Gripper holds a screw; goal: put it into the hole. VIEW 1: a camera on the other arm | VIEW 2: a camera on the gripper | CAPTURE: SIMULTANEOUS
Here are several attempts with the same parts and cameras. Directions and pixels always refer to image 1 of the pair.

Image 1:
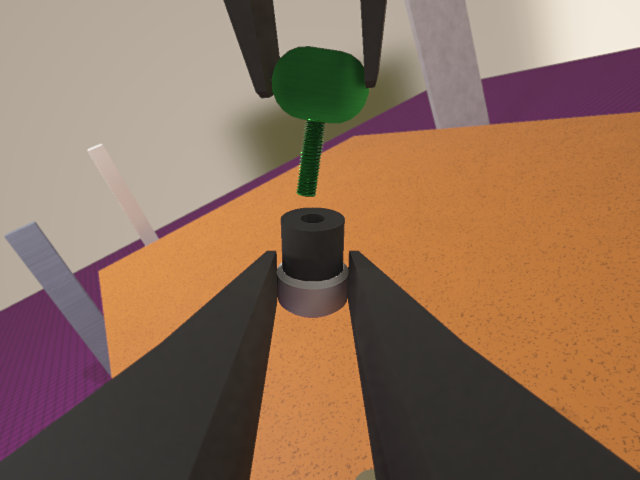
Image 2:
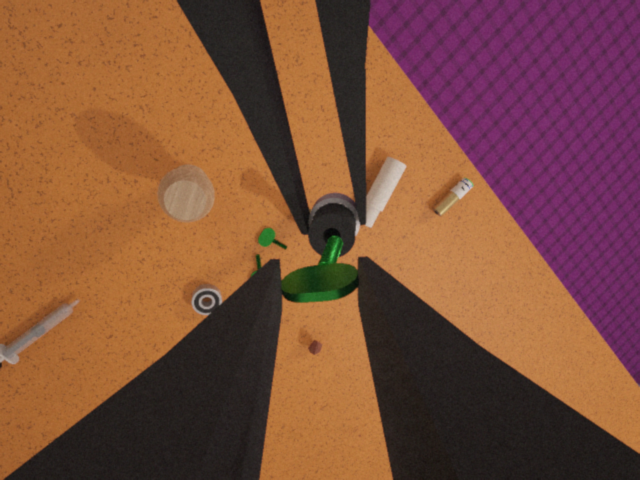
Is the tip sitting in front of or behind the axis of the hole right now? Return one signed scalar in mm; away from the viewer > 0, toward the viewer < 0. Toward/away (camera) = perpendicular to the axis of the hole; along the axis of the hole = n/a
+0.2

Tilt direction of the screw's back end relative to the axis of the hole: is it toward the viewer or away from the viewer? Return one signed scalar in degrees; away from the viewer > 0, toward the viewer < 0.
+3

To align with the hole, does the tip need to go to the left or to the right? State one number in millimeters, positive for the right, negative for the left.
+1.6
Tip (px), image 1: (305, 194)
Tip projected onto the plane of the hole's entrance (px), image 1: (306, 218)
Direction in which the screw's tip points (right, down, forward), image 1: [-0.13, 0.92, 0.36]

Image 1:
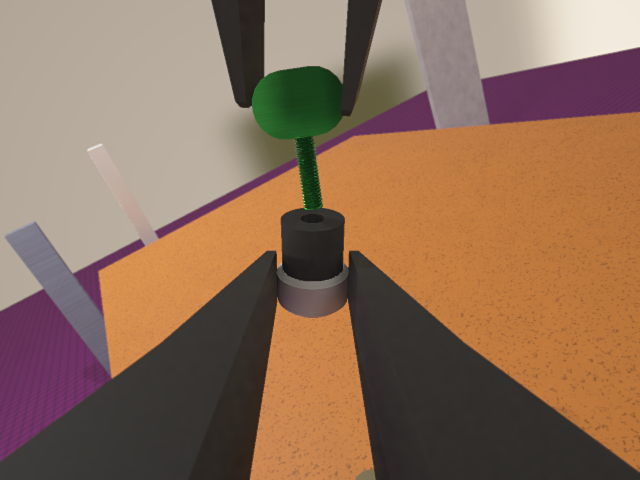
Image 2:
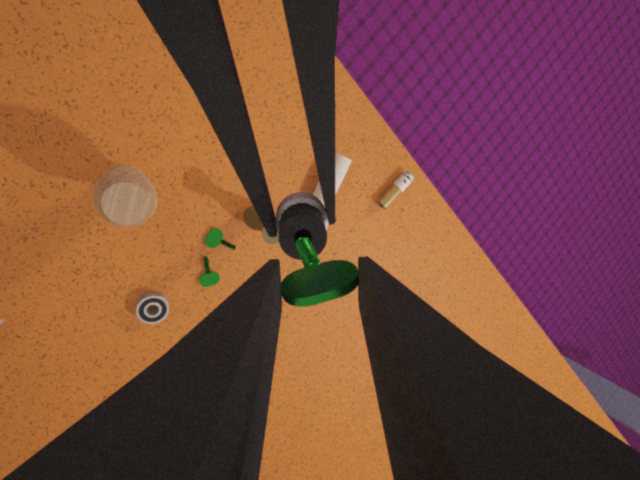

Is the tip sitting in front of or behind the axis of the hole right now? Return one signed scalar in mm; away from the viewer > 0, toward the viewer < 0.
+1.2

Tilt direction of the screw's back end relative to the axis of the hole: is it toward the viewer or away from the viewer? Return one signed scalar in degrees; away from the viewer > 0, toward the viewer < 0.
+5

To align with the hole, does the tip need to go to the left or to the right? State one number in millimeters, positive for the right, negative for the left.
-0.2
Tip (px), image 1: (313, 207)
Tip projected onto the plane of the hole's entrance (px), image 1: (313, 216)
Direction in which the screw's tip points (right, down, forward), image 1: [0.13, 0.93, 0.34]

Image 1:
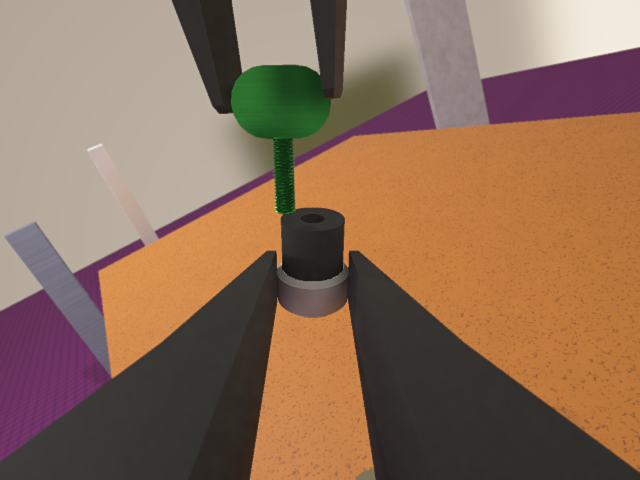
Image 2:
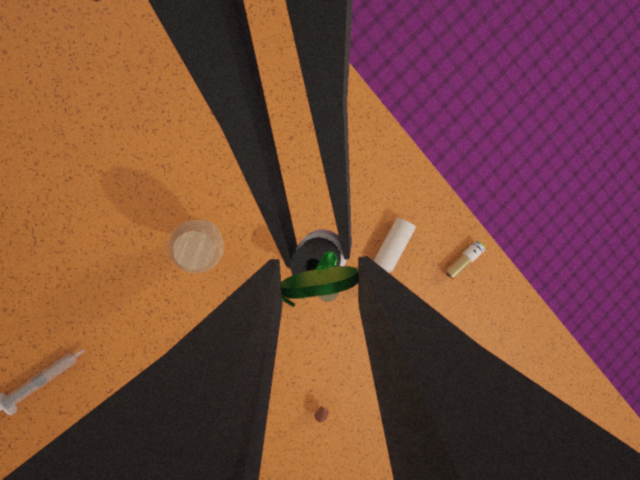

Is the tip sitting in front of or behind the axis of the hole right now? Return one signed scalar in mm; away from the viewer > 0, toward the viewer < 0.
-2.4

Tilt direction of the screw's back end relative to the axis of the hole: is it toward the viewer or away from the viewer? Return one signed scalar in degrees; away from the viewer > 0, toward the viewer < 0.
+2

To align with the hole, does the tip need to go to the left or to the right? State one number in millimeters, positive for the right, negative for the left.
+6.6
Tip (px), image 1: (285, 211)
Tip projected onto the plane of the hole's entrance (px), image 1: (285, 222)
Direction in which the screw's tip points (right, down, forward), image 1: [0.01, 0.92, 0.39]

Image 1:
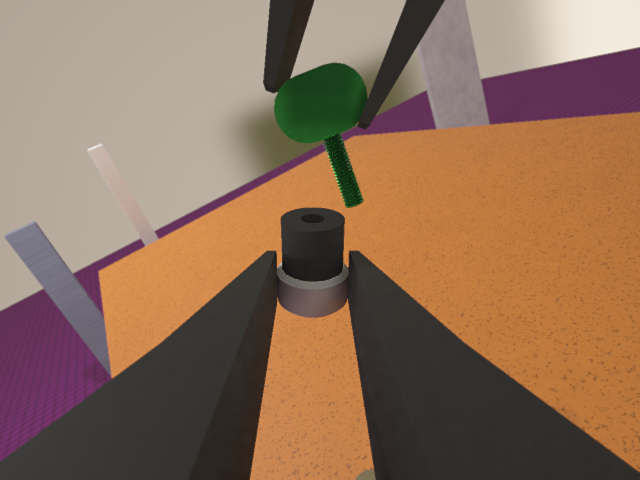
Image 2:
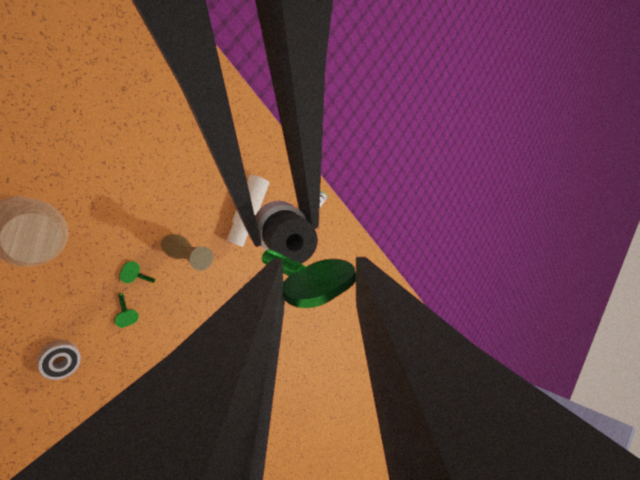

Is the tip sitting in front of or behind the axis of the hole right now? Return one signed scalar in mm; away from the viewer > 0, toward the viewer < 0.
+0.9

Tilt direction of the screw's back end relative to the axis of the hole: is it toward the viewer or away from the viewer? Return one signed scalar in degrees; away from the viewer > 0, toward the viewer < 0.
+4

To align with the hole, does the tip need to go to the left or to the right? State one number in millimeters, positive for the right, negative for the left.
-10.2
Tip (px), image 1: (354, 203)
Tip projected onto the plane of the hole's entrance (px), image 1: (354, 217)
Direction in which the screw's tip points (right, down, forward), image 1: [0.35, 0.88, 0.31]

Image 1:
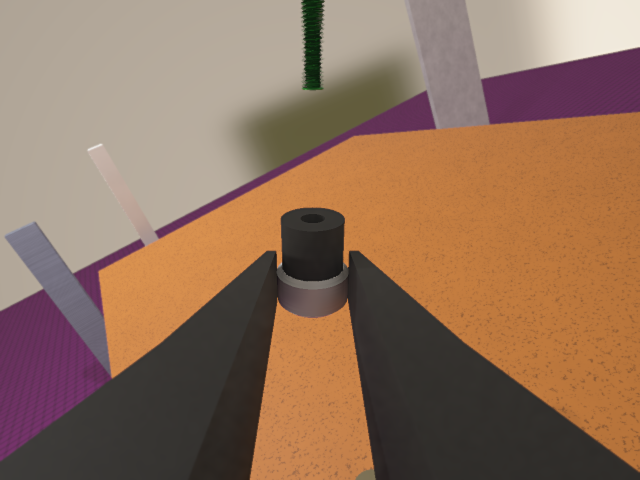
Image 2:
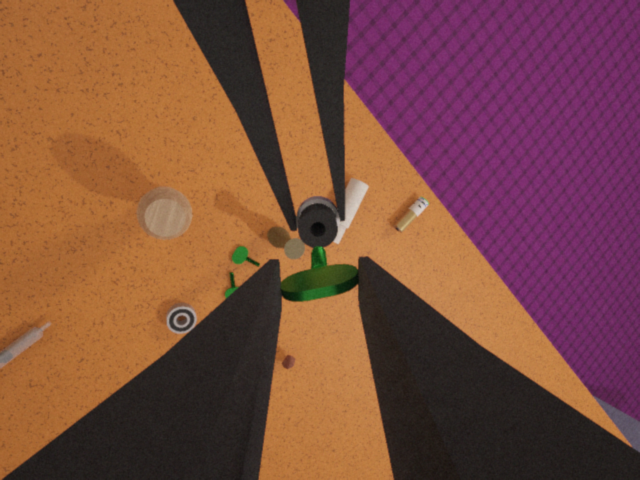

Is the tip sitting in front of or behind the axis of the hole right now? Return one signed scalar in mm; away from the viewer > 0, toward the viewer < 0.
0.0

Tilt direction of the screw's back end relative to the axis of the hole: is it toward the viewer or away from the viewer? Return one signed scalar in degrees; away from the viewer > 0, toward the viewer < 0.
0

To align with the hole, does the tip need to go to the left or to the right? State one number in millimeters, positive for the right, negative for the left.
0.0
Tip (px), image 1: (312, 89)
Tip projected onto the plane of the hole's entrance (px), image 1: (312, 218)
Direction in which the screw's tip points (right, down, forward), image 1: [0.00, 0.91, 0.42]

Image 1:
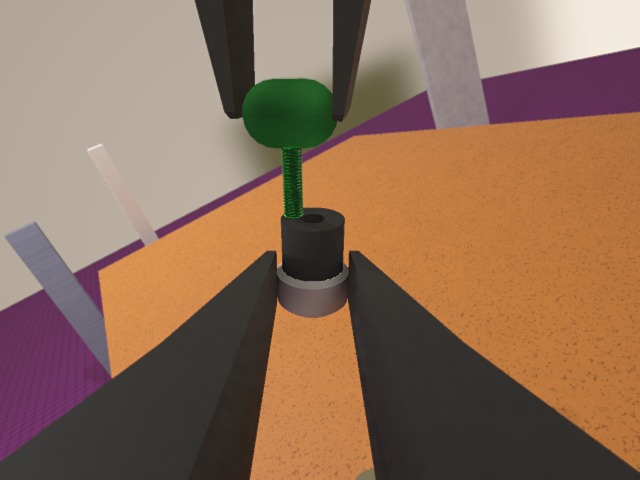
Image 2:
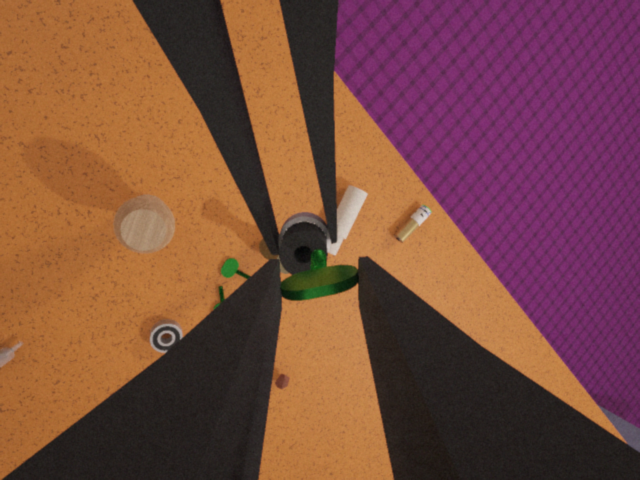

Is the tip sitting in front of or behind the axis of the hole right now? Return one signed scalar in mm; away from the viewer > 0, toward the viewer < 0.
+1.6

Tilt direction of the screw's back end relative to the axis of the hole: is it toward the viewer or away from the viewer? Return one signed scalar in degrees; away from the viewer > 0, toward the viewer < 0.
-2

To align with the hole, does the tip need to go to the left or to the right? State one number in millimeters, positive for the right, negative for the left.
+4.7
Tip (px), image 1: (293, 215)
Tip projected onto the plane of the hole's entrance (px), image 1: (293, 216)
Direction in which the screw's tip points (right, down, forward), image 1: [0.01, 0.89, 0.45]
